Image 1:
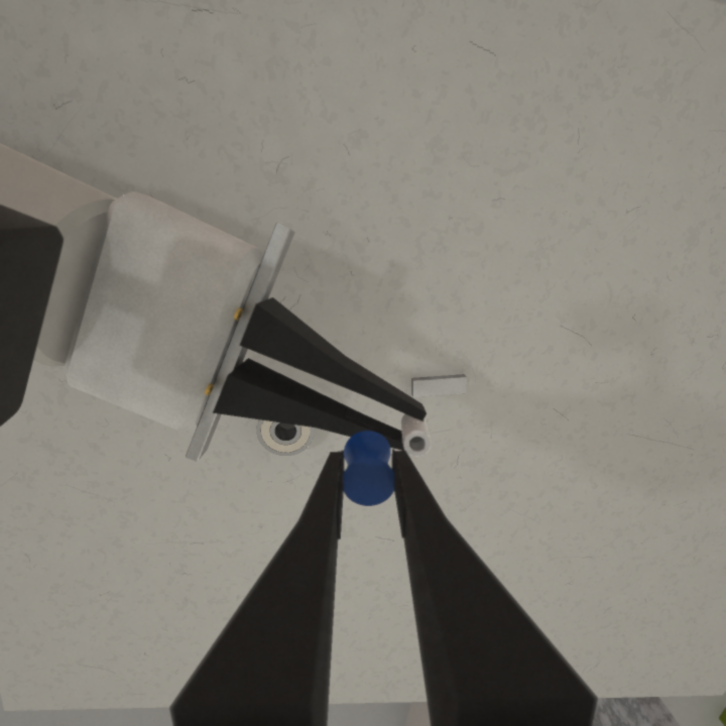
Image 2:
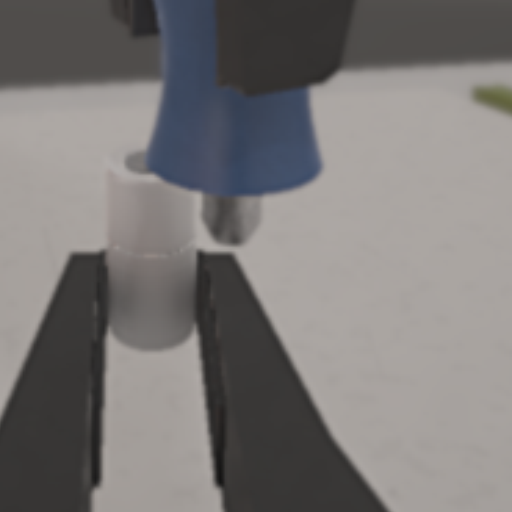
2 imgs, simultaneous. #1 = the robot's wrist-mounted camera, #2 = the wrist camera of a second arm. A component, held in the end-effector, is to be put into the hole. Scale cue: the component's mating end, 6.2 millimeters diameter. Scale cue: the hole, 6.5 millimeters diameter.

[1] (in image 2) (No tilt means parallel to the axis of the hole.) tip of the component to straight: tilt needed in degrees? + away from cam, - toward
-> +5°

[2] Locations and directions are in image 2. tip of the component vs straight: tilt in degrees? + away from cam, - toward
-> -5°

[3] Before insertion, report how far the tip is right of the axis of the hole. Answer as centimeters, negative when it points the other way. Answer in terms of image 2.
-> 0.90

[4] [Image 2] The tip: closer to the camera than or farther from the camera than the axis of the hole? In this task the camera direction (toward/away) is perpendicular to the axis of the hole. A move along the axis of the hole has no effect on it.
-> closer

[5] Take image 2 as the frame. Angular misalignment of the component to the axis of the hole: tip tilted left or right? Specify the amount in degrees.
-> left, 1°

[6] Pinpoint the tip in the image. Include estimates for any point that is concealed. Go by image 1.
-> (366, 441)

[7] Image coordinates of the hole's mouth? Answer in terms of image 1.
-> (417, 444)

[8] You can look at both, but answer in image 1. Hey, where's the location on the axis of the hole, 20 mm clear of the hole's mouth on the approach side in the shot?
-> (421, 467)

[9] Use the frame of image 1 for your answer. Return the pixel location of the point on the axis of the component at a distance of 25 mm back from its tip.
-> (368, 476)

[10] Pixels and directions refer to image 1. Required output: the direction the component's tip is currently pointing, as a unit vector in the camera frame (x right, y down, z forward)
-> [-0.01, -0.26, 0.96]

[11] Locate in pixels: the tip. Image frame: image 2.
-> (230, 237)

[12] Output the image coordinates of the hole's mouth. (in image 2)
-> (150, 160)

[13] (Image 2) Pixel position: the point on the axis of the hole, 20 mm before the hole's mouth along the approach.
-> (148, 5)

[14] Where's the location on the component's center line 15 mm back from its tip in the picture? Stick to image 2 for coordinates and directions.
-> (234, 100)

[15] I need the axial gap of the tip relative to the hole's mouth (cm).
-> 0.10 cm

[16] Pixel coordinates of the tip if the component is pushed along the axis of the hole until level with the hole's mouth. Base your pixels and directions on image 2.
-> (230, 245)

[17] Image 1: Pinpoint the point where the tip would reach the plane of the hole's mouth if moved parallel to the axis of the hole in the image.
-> (366, 440)

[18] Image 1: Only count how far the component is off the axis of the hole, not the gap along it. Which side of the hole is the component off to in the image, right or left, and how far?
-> Left, 20.3 mm

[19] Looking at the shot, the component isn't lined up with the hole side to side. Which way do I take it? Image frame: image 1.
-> Right
